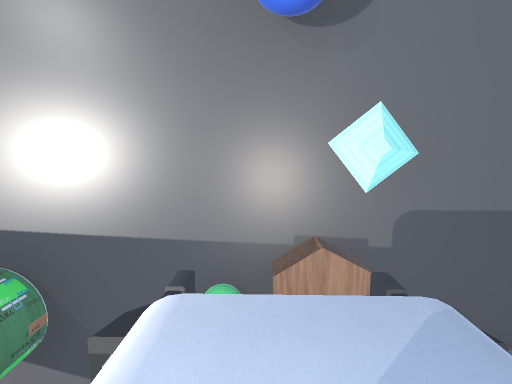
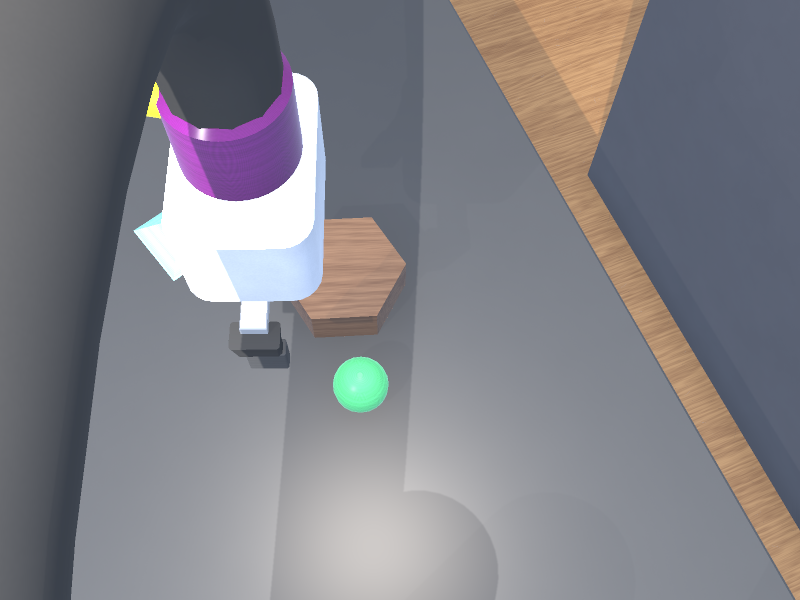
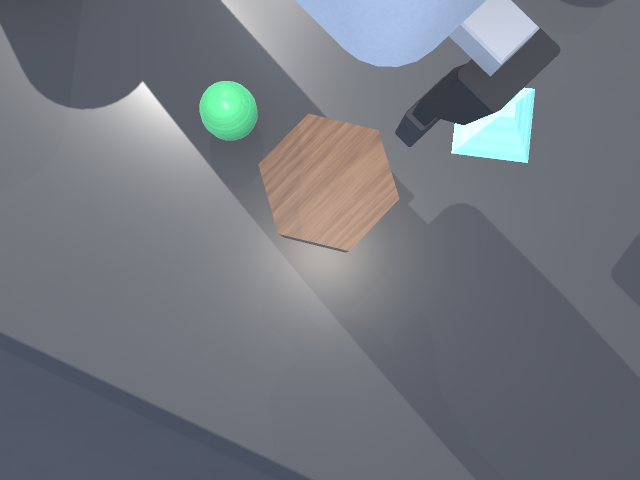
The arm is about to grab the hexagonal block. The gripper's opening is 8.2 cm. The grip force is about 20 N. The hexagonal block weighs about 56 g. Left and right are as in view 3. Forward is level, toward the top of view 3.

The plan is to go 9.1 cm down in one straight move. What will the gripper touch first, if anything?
The hexagonal block
